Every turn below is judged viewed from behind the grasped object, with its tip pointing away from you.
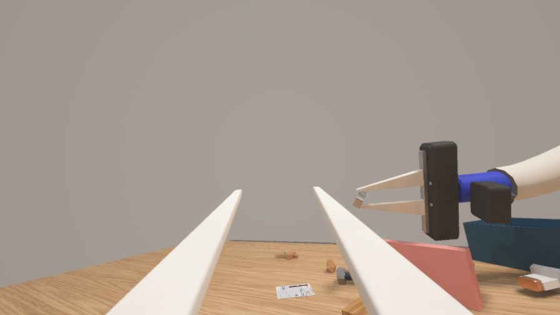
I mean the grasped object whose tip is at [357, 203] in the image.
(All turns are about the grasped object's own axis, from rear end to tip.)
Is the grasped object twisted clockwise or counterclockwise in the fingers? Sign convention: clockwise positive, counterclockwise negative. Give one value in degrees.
-29
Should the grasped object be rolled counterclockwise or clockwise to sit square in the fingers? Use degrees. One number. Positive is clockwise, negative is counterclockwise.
29
